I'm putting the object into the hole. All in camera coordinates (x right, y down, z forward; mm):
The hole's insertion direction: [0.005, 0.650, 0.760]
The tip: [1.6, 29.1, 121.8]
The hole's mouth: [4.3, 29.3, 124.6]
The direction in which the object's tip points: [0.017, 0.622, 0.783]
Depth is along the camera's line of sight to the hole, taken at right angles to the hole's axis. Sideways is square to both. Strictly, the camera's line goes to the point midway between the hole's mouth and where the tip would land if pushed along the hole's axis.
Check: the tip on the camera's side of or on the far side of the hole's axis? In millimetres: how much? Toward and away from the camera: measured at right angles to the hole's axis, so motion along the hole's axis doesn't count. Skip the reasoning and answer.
Camera's side, 1.7 mm
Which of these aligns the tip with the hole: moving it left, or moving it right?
Right
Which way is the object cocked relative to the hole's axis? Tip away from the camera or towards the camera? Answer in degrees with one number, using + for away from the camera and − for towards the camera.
2.1
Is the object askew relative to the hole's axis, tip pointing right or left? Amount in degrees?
Right, 0.6°
